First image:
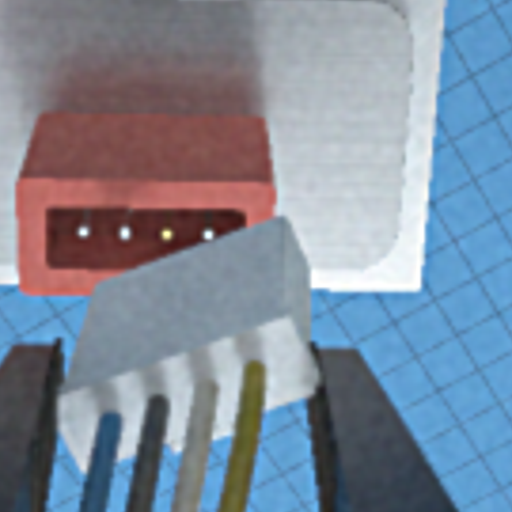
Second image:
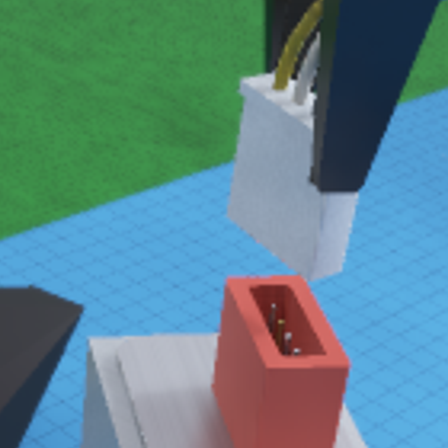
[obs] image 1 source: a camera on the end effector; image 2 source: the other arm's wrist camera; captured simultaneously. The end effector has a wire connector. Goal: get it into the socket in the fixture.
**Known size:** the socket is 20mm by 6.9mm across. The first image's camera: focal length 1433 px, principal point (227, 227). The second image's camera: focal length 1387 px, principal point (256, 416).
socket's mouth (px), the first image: (145, 239)
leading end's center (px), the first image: (202, 278)
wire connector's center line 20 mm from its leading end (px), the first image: (184, 383)
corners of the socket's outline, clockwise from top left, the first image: (44, 206), (246, 209), (244, 272), (46, 269)
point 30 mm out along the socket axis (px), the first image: (133, 389)
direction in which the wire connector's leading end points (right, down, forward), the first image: [0.05, -0.40, 0.92]
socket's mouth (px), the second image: (286, 319)
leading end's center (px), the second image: (282, 244)
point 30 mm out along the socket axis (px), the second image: (316, 131)
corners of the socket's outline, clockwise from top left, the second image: (247, 285), (290, 285), (327, 355), (281, 356)
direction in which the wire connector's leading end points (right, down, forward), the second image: [-0.15, 0.77, 0.62]
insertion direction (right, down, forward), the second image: [-0.13, 0.82, 0.56]
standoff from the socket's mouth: 9.5 mm
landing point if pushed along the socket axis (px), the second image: (273, 300)
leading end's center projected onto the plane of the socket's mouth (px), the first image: (201, 237)
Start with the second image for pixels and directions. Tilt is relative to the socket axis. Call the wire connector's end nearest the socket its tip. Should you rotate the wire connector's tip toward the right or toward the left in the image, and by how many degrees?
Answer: Toward the right, 2°
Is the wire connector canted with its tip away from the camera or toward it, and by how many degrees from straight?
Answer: Tip away from the camera, 4°
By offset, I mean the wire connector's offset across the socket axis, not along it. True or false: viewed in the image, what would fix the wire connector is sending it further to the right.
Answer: True
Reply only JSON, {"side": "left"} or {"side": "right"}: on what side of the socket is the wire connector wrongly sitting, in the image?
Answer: {"side": "left"}
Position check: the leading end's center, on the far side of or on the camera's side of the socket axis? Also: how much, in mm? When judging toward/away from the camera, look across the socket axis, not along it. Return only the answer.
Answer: far side, 5.2 mm
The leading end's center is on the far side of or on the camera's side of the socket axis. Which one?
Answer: far side
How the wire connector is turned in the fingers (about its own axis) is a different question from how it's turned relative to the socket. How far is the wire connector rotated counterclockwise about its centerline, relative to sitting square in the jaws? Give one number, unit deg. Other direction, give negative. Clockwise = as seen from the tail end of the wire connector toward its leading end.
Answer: 25
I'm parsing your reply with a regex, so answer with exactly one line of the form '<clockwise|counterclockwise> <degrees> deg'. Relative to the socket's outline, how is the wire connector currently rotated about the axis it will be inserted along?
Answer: counterclockwise 25 deg
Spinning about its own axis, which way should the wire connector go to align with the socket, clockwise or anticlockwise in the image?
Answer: It should go clockwise.
